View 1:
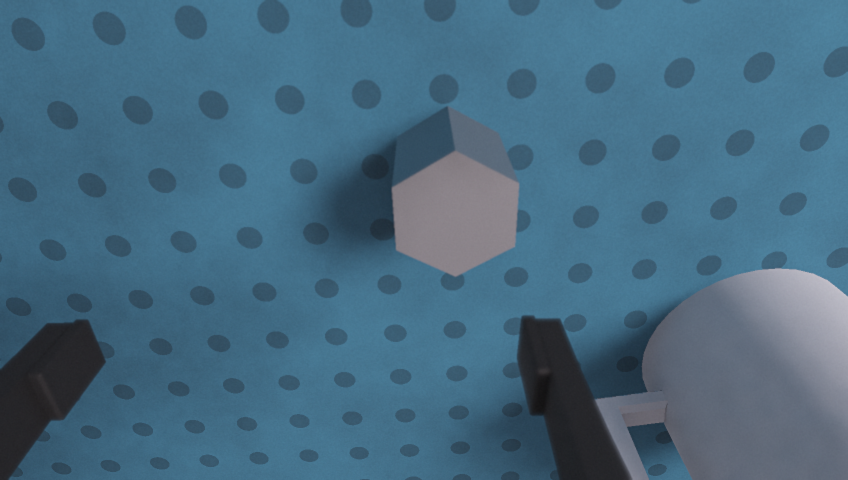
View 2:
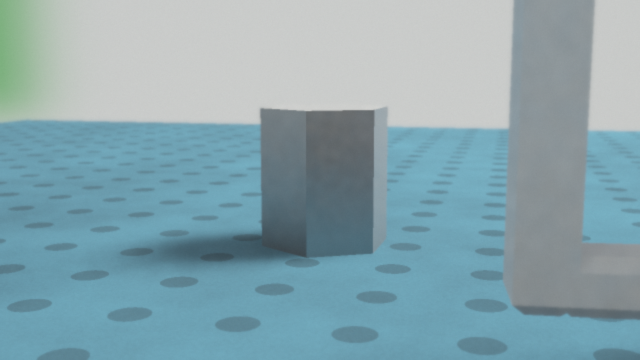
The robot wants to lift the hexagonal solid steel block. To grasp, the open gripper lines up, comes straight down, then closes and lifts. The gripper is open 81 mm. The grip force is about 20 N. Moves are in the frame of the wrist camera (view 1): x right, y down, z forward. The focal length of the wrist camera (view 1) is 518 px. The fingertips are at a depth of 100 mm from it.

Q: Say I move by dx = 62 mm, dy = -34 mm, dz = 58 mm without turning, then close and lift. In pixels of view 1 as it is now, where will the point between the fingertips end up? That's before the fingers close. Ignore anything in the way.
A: (554, 191)

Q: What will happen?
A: A finger hits the hexagonal solid steel block on the way in.

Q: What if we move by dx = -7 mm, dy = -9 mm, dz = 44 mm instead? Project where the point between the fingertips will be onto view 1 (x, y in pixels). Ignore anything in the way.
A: (317, 276)

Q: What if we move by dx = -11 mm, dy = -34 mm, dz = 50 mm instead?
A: (307, 186)

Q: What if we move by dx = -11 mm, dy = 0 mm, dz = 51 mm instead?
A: (308, 305)
